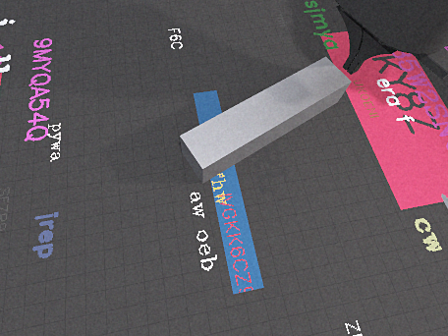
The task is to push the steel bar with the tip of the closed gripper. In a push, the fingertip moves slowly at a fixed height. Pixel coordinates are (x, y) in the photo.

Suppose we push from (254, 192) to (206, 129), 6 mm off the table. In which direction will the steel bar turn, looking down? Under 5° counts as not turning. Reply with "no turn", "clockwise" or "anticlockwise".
clockwise
